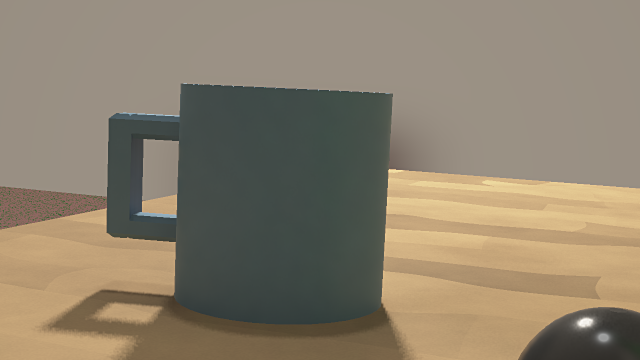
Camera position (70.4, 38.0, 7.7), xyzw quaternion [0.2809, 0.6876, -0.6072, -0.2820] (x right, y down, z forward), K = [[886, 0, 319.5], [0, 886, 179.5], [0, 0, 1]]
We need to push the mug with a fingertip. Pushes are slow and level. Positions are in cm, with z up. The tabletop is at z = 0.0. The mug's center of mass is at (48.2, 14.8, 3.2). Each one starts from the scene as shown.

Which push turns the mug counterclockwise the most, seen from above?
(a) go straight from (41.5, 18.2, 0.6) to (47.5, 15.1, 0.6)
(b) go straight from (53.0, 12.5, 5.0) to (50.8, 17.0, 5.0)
(b)

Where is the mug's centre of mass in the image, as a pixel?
(266, 209)

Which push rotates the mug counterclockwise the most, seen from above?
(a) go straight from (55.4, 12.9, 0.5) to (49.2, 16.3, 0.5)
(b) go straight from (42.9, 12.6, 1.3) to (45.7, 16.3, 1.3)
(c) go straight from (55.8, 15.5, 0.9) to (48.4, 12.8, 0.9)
(a)
